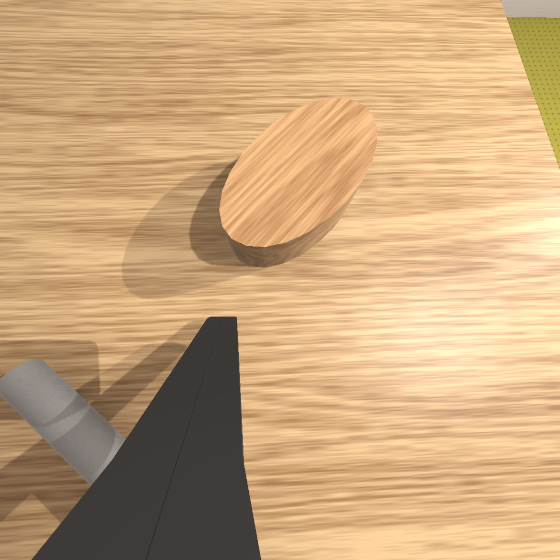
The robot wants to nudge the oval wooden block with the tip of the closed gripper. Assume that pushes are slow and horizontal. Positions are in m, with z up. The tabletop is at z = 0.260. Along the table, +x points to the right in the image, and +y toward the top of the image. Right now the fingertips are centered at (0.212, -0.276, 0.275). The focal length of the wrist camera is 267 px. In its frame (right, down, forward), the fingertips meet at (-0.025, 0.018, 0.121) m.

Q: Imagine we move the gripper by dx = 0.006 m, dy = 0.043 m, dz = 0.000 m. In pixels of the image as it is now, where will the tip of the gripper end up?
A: (239, 233)

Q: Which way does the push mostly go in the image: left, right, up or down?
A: up

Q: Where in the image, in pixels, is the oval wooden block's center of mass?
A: (299, 184)

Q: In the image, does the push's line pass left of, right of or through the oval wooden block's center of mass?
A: Left of it

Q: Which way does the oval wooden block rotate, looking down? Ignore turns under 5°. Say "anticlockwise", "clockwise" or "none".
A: clockwise

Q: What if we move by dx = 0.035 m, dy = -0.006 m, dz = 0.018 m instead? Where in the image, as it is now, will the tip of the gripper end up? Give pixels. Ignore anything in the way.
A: (304, 332)

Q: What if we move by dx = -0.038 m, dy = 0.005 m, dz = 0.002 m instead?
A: (138, 307)
